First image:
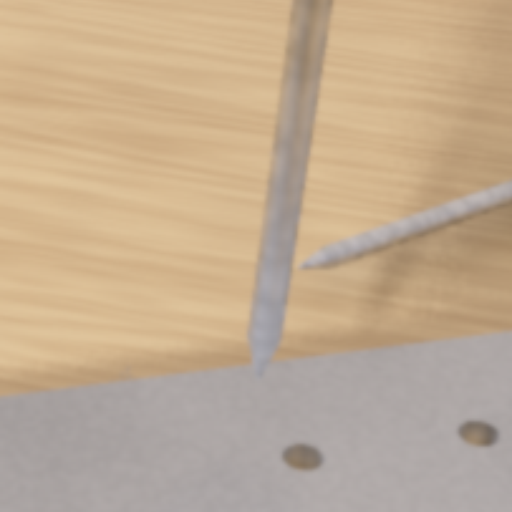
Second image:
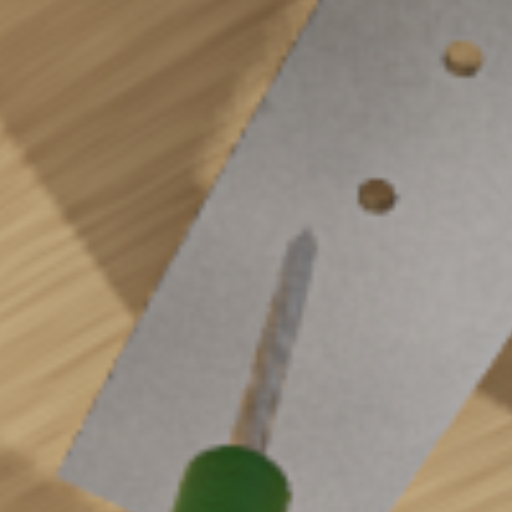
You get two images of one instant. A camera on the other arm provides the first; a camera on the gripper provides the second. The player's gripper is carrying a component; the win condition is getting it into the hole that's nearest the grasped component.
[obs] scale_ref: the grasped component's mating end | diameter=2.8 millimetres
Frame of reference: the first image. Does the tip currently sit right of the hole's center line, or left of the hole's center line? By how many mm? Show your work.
Tip at (258,377), hole at (302,457)
Gap along the axis ≈ 5.4 mm
Pushed straight in, it lands at (251,429)
Its miss has a component of 55.4 px left
Scale that way ≈ 12.29 px/mm
Offset = 55.4 / 12.29 = 4.5 mm
Answer: 4.5 mm left
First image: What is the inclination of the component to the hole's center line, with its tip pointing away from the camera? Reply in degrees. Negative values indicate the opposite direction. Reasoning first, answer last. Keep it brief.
If it were straight, the component would be seen about 53° from end-on
It's seen about 53° from end-on
Its rear end leans 53 - 53 = 0°
Answer: 0
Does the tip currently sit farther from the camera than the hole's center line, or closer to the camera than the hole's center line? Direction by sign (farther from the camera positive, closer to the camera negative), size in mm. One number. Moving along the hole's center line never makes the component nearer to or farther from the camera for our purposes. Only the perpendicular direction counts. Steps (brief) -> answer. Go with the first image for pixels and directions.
The first image: tip at (258,377), hole at (302,457)
The second image: tip at (308,228), hole at (376,196)
Let g be the gap along the axis, d the offset away from the first image's camera, and s the offset to the right in the first image
s ≈ -4.5 mm
In the first image it looks 5.8 mm out along the axis: 0.77 g + 0.63 d + 0.01 s = 5.8
In the second image it looks 4.0 mm out along the axis: 0.47 g - 0.57 d - 0.67 s = 4.0
Solving: g = 5.4 mm, d = 2.7 mm
Answer: +2.7
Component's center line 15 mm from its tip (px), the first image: (281,219)
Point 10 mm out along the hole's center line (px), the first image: (319,359)
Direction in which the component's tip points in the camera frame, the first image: [0.01, 0.72, 0.70]
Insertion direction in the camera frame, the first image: [0.01, 0.72, 0.69]
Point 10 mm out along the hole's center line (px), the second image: (363,251)
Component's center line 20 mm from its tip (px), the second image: (274,351)
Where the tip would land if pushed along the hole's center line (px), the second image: (317,199)
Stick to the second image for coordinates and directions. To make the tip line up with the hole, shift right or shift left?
Right
